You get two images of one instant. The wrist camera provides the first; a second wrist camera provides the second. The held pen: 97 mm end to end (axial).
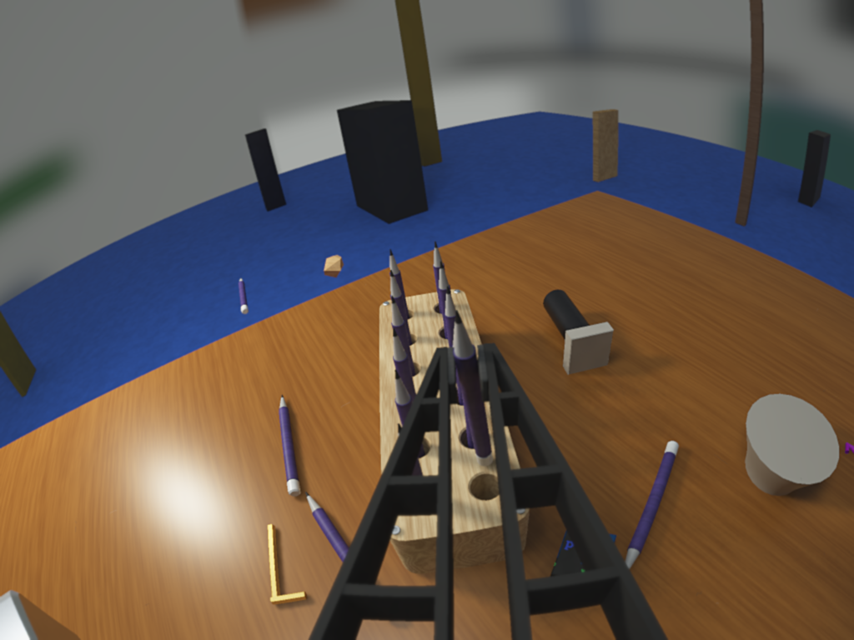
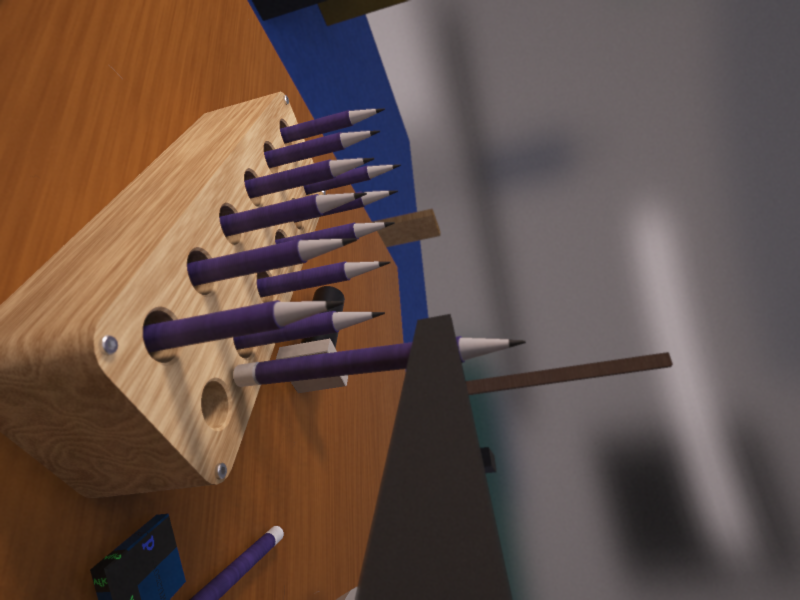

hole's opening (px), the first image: x=486, y=485
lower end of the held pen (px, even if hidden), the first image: x=485, y=460
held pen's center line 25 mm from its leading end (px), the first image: x=480, y=433
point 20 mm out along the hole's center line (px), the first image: x=484, y=461
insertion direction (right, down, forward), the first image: [0.13, 0.81, 0.57]
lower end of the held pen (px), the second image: x=238, y=375
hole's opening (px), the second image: x=217, y=404
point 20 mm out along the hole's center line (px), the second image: x=274, y=395
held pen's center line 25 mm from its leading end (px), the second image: x=301, y=368
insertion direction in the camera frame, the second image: [-0.96, 0.18, 0.20]
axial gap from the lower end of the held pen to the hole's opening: 1.8 mm
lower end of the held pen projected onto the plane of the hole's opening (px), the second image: x=233, y=376
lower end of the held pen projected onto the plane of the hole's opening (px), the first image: x=485, y=462
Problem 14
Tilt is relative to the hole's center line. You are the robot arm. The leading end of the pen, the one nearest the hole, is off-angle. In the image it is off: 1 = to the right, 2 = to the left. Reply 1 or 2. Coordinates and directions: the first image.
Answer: 1
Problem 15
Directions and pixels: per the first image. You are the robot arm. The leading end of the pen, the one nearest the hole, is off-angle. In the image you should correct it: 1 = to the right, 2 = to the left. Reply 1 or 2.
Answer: 2
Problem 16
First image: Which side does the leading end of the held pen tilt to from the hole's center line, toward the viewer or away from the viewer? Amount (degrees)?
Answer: 7.4° away
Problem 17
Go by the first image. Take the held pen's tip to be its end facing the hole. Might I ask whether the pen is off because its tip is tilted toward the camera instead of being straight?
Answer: No
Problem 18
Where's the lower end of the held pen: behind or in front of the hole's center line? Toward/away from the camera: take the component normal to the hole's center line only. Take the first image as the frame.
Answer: behind
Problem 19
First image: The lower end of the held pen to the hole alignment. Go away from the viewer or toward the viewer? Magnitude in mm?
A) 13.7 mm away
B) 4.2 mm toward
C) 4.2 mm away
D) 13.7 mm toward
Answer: D
